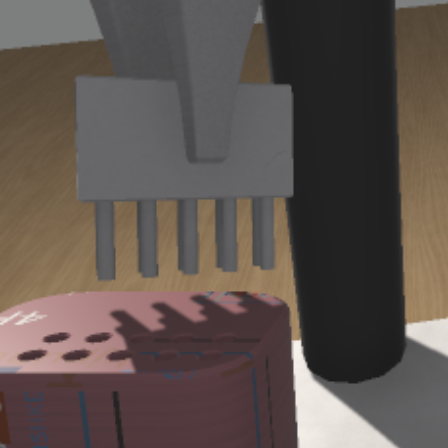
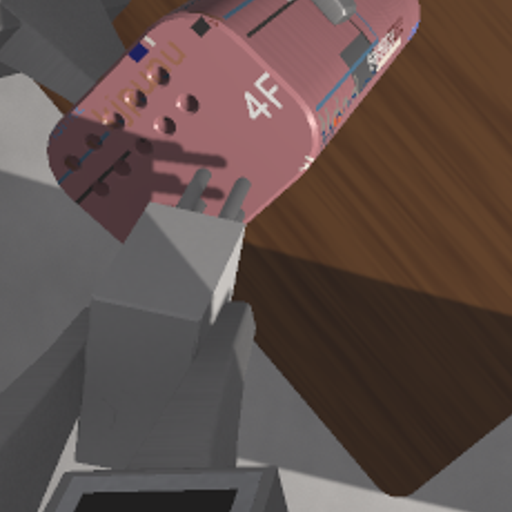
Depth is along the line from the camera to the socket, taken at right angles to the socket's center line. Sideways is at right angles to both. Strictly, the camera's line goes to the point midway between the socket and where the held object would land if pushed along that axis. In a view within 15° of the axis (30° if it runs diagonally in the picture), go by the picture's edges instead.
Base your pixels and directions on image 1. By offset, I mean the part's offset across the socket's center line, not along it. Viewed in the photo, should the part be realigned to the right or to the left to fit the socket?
Left
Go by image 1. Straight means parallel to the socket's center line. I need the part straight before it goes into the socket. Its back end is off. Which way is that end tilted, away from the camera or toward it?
Away from the camera.
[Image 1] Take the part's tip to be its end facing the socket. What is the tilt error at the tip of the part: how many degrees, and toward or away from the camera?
9.6° toward the camera
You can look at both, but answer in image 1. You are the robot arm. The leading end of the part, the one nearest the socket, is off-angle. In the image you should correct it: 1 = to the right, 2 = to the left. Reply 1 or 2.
1
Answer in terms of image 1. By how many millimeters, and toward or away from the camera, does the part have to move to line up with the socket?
16 mm toward the camera.
